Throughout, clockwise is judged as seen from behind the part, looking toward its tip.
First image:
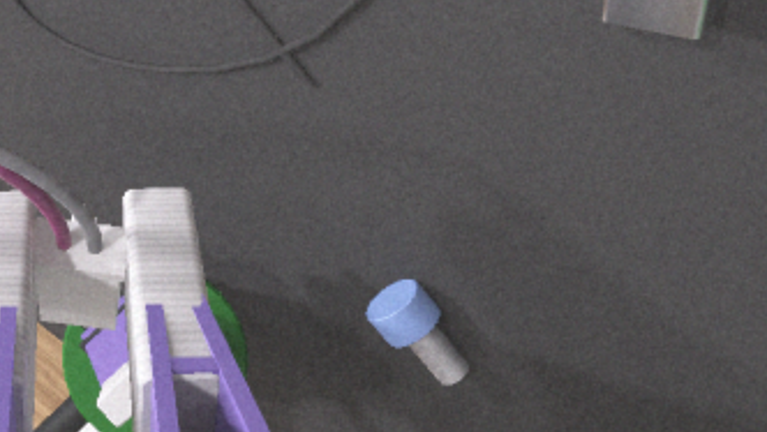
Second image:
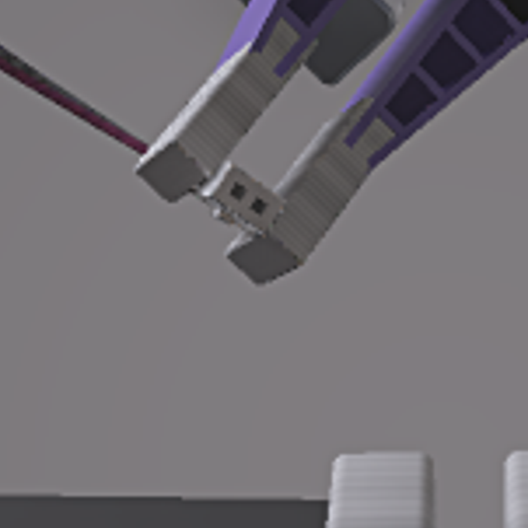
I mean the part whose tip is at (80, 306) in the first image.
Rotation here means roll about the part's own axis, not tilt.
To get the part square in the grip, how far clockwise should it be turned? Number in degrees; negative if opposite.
-9

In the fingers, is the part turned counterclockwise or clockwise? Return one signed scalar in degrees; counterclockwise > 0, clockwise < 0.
-9

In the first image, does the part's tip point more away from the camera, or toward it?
Away
